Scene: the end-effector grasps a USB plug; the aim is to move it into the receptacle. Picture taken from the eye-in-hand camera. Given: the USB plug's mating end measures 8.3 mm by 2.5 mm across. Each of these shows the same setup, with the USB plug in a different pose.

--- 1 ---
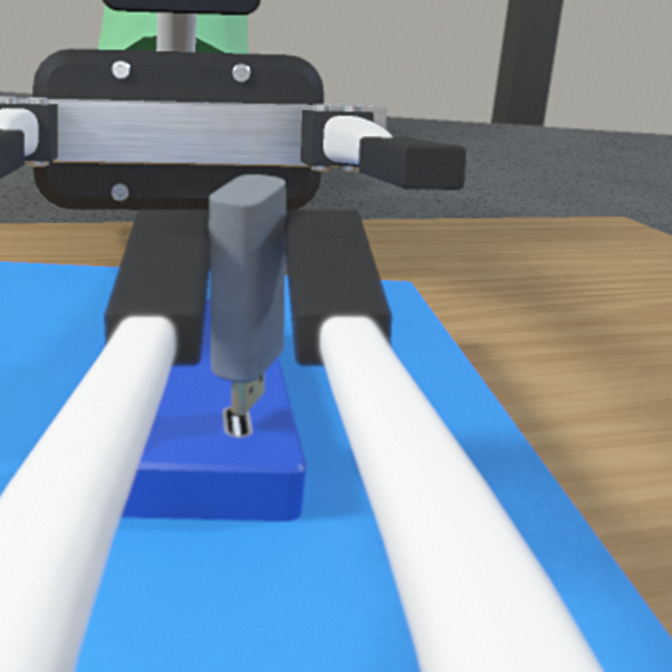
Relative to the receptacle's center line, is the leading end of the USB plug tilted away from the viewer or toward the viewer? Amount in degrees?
5.6° away
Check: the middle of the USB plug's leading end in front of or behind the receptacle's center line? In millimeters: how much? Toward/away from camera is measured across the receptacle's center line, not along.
0.6 mm behind
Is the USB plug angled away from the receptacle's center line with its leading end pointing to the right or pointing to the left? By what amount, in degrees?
4.2° right
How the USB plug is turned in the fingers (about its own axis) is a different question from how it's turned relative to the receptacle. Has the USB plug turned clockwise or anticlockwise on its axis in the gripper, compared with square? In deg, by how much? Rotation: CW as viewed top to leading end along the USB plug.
24.8° clockwise
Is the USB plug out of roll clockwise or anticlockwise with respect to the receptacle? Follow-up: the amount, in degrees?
28.9° clockwise
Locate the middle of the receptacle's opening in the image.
x=237, y=421
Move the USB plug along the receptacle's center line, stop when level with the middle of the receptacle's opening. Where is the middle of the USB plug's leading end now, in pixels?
x=246, y=420
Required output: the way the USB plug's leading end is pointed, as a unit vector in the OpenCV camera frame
[0.00, 0.94, 0.35]
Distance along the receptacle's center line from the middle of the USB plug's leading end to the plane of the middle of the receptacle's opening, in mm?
3.1 mm

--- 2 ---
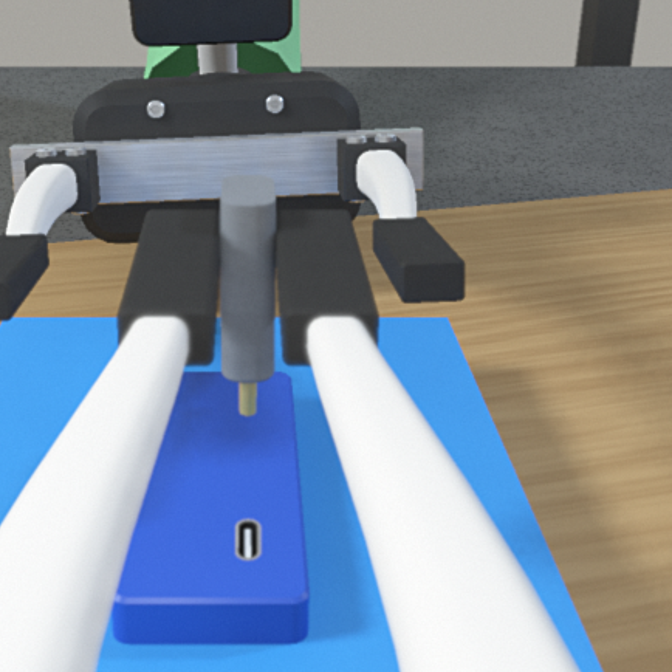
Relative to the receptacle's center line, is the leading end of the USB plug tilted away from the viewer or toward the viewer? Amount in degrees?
0.0°
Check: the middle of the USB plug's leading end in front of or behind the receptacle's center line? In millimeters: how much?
0.0 mm
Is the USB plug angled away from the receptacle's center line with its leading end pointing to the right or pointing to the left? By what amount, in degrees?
0.0°
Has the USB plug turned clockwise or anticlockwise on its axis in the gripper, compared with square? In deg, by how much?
0.0°
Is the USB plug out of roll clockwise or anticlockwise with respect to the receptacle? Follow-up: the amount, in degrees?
0.0°
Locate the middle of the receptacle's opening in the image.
x=248, y=539
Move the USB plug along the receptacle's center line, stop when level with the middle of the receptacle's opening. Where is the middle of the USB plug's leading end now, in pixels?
x=248, y=539
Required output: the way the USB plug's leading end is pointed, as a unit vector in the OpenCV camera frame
[0.00, 0.94, 0.35]
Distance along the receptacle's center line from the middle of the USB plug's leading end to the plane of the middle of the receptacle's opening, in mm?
25.1 mm

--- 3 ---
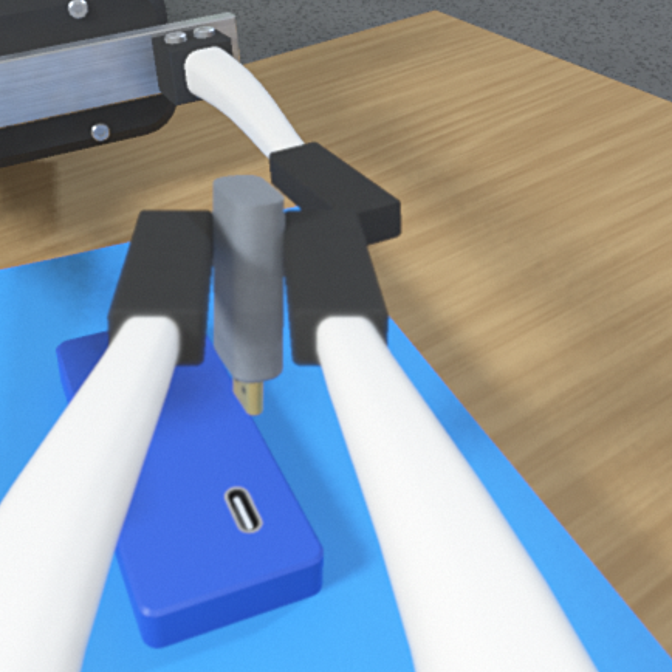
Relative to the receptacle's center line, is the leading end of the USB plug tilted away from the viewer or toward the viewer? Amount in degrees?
11.5° toward
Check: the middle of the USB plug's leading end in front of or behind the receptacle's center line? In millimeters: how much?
0.9 mm behind
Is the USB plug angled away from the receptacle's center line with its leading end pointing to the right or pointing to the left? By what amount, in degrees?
1.2° left
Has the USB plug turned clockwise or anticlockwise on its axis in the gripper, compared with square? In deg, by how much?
19.4° anticlockwise
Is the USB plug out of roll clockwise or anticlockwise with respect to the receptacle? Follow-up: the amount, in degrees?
1.2° clockwise
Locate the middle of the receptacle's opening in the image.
x=243, y=509
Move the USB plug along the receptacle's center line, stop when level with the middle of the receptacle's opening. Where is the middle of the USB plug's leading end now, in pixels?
x=250, y=505
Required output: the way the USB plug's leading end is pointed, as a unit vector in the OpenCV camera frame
[0.00, 0.94, 0.35]
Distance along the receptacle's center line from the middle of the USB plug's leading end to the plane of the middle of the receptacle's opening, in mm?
22.4 mm

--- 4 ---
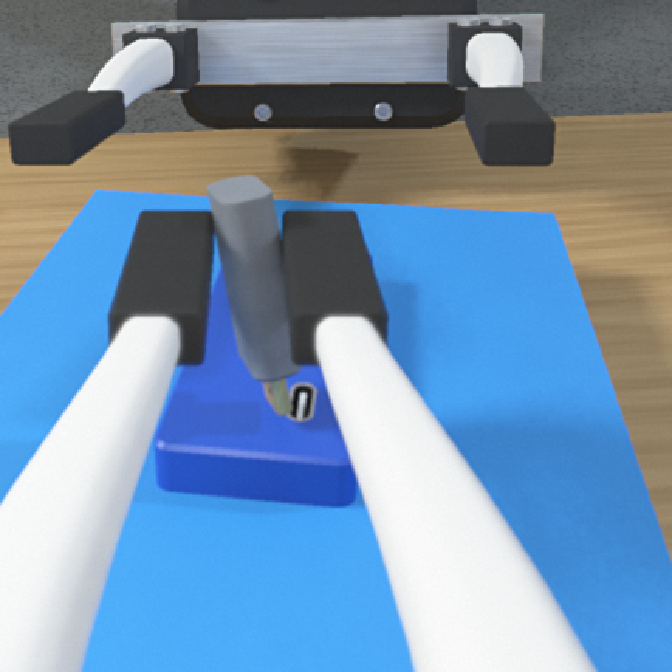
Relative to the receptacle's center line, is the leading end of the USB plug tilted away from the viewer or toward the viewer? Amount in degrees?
6.2° toward
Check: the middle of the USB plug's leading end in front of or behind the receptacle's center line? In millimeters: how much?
3.7 mm in front
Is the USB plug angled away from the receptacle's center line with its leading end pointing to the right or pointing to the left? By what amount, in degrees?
9.8° right
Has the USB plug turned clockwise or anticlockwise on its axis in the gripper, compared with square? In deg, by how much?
14.3° anticlockwise
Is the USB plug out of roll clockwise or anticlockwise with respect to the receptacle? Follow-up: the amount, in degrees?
23.7° anticlockwise
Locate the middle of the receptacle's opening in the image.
x=301, y=401
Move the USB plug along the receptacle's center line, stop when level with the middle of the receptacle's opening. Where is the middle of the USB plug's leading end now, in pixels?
x=278, y=415
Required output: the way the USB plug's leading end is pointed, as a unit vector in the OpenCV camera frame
[0.18, 0.94, 0.30]
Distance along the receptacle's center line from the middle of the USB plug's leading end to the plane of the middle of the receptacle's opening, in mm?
2.3 mm
